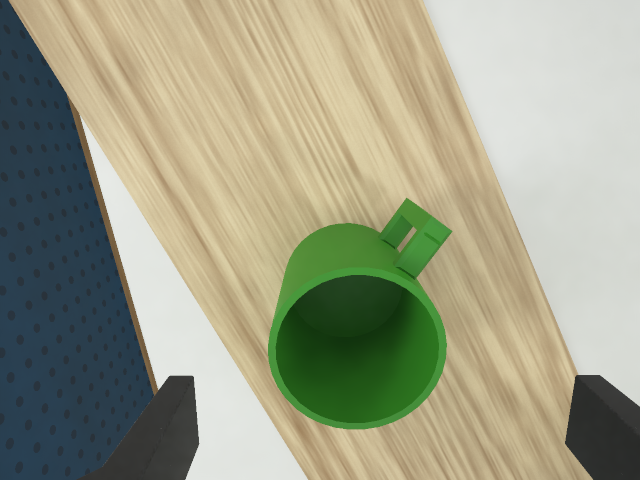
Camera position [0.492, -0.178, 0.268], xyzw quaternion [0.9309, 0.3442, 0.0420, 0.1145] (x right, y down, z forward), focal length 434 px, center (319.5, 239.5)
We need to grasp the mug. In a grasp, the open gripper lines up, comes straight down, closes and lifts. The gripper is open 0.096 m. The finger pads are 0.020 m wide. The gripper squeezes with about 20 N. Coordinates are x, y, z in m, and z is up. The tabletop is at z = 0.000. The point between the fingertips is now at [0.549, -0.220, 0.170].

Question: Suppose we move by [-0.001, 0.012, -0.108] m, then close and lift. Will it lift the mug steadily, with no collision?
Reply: Yes.

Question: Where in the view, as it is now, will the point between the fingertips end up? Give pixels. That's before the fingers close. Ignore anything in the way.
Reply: [367, 255]

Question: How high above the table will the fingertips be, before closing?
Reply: 0.062 m

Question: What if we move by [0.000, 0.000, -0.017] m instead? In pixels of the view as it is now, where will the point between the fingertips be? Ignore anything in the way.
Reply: [375, 375]
